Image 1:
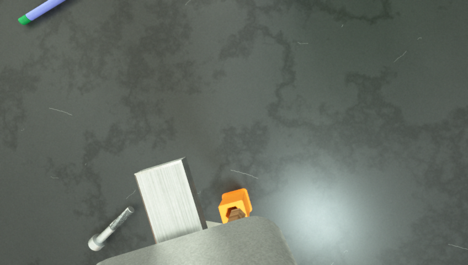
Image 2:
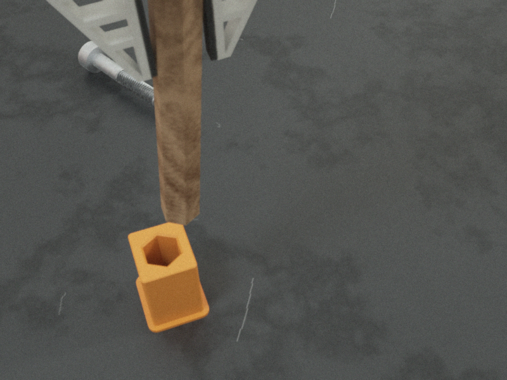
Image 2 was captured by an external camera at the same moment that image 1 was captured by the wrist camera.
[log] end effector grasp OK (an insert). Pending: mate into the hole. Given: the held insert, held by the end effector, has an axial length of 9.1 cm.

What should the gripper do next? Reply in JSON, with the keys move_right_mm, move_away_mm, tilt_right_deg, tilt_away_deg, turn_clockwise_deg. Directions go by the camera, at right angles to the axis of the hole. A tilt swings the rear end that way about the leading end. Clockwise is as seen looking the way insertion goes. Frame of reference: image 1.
{"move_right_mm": -3.5, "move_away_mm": 11.0, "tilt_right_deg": 0, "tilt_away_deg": 5, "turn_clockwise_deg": 0}
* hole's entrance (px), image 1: (233, 214)
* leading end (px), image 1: (237, 216)
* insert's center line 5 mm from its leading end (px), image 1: (237, 218)
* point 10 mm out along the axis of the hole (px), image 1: (232, 218)
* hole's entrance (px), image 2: (161, 249)
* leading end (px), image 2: (180, 210)
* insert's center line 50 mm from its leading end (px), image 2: (177, 91)
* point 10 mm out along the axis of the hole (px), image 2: (158, 233)
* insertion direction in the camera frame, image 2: [0.01, 0.64, 0.77]
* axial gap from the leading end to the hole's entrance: 29 mm
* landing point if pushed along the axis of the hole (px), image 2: (189, 262)
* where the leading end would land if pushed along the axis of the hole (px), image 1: (240, 203)
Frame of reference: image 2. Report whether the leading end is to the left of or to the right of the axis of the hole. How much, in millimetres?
right, 8 mm
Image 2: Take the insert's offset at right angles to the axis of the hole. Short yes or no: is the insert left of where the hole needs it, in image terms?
No
